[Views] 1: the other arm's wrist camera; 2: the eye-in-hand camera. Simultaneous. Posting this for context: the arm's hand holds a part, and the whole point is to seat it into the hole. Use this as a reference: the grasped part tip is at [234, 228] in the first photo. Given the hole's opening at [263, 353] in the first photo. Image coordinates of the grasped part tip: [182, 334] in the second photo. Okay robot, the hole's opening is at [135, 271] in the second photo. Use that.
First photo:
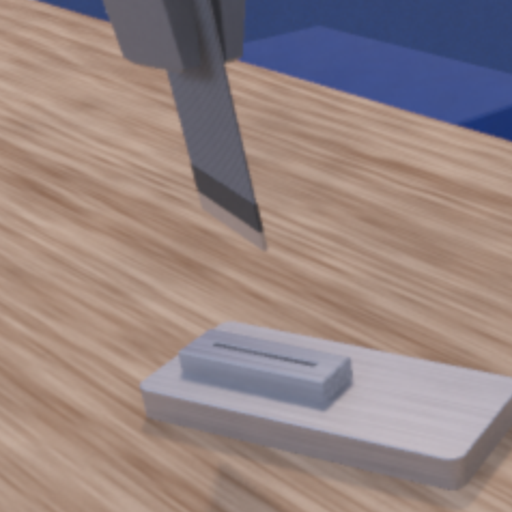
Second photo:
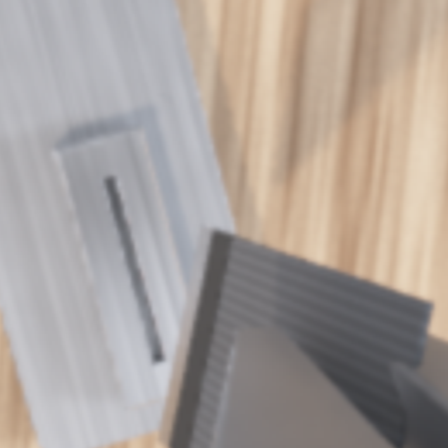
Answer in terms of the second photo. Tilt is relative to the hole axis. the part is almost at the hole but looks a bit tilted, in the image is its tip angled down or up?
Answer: its tip is angled down.
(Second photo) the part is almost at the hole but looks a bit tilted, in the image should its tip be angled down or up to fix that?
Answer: its tip should be angled up.
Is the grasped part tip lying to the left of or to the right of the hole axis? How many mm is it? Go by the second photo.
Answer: 0.6 mm right
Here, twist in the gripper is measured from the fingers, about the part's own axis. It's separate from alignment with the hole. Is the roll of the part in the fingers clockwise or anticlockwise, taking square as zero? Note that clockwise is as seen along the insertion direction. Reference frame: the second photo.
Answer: clockwise
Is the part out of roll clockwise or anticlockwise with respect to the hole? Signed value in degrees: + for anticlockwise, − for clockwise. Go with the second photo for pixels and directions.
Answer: -27
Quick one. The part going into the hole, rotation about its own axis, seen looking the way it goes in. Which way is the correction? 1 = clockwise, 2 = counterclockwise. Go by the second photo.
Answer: 2
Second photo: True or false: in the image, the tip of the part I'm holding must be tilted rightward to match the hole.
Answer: True
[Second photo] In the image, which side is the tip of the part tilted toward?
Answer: Left
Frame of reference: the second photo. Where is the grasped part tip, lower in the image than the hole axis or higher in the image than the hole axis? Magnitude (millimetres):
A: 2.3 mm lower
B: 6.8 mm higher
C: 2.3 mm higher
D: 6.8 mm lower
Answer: A
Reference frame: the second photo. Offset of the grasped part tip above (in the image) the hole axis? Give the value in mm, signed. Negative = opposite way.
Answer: -2.3
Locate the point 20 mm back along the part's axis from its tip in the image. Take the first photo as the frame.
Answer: [210, 134]
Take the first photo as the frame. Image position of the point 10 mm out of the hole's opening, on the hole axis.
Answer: [257, 311]
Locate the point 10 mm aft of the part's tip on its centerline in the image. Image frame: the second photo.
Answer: [211, 350]
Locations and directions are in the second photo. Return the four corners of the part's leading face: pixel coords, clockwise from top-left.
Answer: [200, 225], [208, 227], [165, 441], [157, 439]
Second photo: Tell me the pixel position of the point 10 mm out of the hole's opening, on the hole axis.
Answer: [148, 285]
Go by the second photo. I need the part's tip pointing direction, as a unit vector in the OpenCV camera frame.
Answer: [-0.15, -0.13, 0.98]
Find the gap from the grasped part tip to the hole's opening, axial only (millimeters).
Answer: 28.0
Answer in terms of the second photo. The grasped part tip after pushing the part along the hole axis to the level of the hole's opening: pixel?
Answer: [139, 288]
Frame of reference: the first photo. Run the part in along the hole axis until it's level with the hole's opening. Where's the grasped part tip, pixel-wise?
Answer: [254, 351]
